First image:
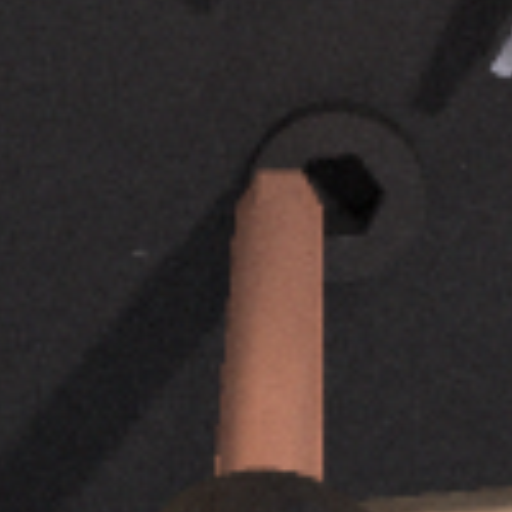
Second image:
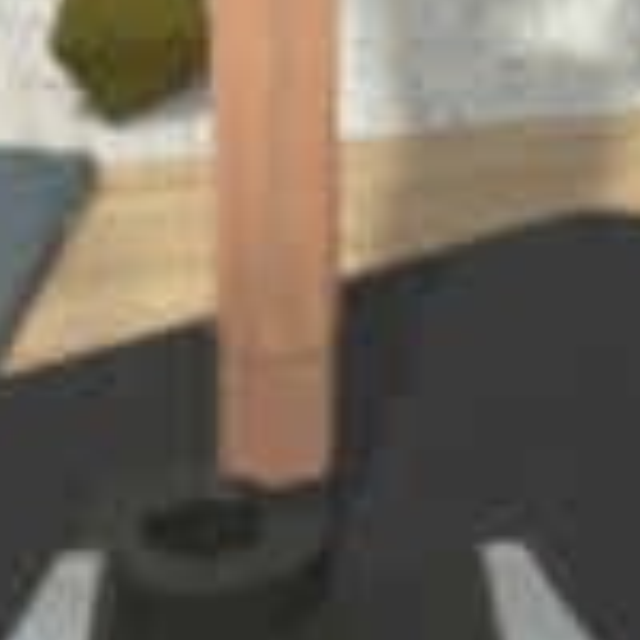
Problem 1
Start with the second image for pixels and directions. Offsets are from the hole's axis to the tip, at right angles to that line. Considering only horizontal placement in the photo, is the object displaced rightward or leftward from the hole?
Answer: It's displaced rightward.

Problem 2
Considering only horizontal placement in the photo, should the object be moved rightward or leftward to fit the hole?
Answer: It should be moved leftward.

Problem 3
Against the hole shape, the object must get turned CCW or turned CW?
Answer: CCW

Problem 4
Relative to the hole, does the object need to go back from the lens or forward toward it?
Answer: Forward toward the lens, 1.8 mm.

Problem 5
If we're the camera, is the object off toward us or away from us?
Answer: away from us
